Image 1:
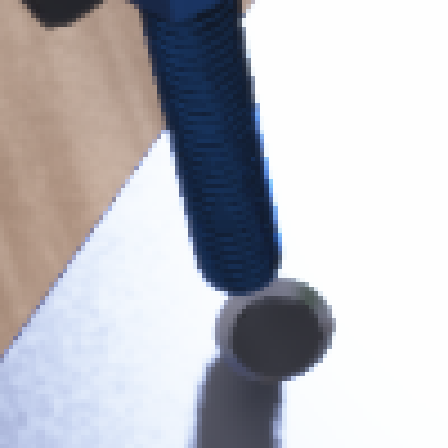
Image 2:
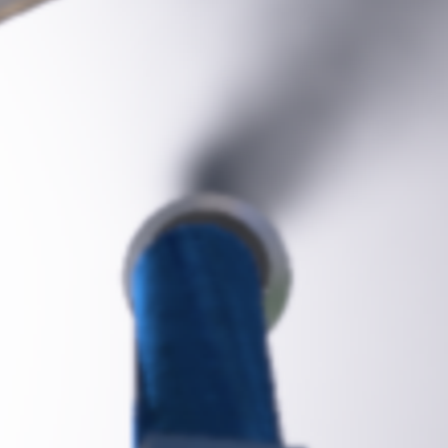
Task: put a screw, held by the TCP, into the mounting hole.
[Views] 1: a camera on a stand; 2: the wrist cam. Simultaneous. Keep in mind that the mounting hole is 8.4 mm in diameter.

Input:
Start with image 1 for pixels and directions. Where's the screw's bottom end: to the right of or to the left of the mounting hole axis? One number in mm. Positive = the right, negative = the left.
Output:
-2
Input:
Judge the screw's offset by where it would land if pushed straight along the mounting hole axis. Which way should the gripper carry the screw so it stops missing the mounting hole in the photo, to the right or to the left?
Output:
It should carry it to the right.
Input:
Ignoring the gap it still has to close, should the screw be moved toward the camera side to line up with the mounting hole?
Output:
Yes
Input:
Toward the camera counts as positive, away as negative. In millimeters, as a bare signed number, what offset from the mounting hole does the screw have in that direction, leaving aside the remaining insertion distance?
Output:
-2
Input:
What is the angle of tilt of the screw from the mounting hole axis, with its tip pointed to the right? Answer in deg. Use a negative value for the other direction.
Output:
0.0
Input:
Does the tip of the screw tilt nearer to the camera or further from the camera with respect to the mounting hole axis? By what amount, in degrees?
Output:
Nearer, 0.1°
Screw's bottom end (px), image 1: (240, 259)
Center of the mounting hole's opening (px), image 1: (274, 328)
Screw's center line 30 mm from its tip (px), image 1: (202, 69)
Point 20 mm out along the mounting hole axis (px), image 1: (253, 215)
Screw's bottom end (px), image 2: (196, 283)
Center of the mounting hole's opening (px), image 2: (206, 278)
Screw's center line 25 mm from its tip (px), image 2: (205, 415)
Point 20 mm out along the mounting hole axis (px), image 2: (214, 374)
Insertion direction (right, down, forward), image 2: [-0.07, -0.42, 0.90]
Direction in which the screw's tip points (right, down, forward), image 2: [-0.07, -0.42, 0.90]
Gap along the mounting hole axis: 10 mm
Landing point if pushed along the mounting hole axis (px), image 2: (193, 239)
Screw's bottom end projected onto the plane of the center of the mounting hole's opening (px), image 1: (251, 313)
